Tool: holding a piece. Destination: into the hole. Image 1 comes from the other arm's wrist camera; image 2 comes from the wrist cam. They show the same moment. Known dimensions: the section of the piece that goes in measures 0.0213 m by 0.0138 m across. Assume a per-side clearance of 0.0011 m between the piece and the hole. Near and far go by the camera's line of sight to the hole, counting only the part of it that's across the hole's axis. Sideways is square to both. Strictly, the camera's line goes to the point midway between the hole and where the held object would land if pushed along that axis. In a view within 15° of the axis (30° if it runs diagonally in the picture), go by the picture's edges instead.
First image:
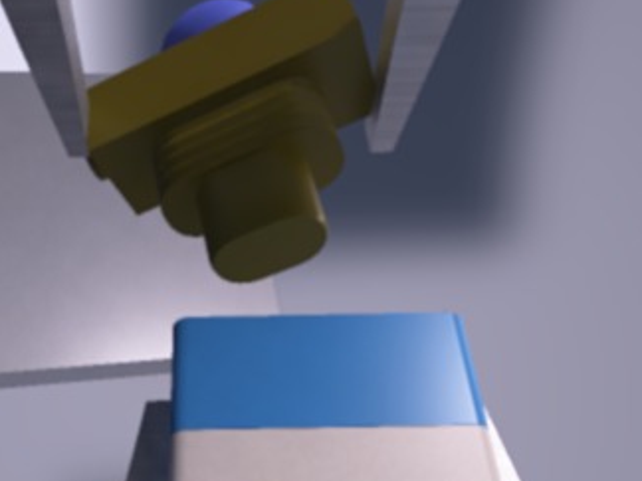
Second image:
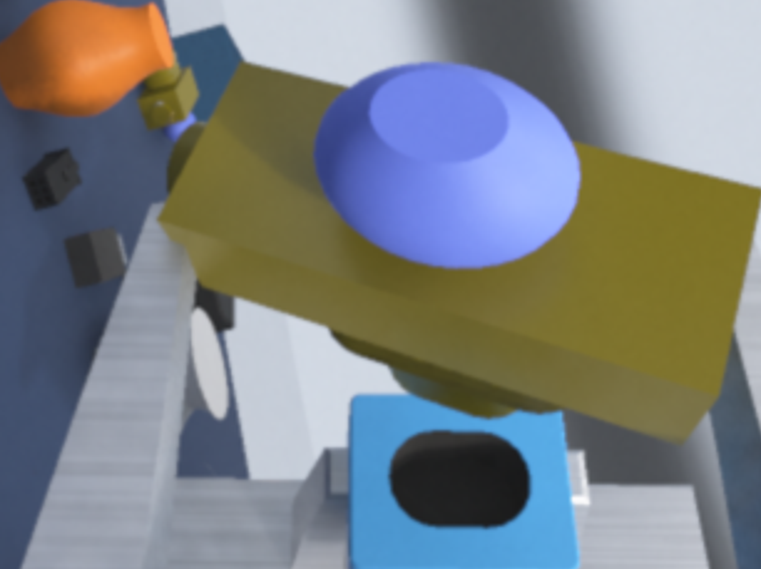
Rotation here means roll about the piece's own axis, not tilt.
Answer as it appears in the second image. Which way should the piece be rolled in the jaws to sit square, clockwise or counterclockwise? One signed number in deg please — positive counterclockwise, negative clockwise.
21
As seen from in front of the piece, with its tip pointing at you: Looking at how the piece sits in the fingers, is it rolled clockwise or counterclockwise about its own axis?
Counterclockwise
